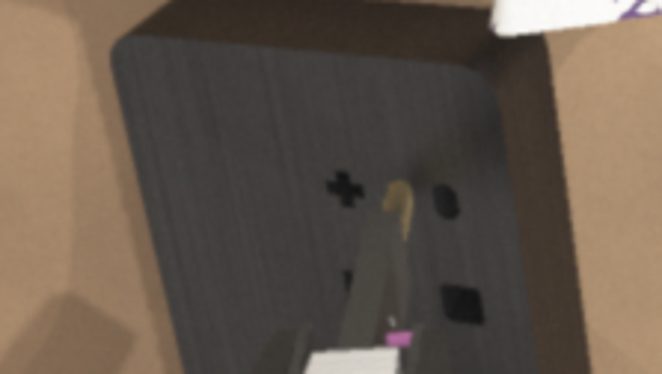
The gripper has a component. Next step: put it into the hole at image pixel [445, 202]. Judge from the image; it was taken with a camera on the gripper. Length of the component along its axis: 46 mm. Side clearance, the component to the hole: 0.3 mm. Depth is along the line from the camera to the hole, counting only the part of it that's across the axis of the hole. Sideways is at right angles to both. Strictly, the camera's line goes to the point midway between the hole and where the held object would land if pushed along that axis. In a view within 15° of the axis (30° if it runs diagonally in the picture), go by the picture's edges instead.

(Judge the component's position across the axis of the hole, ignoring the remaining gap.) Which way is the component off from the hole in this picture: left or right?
left
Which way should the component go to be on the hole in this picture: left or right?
right
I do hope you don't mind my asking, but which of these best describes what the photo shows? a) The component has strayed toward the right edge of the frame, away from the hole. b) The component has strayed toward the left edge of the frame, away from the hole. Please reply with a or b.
b
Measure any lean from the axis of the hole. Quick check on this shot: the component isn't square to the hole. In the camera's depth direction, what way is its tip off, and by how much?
Away from the camera, 13°
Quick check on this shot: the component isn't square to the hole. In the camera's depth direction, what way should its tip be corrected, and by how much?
Toward the camera, 13°
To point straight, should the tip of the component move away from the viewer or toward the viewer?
toward
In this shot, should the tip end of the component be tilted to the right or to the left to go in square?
It should be tilted to the right.
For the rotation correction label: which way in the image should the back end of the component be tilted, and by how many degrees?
Left, 16°
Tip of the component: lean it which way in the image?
Right
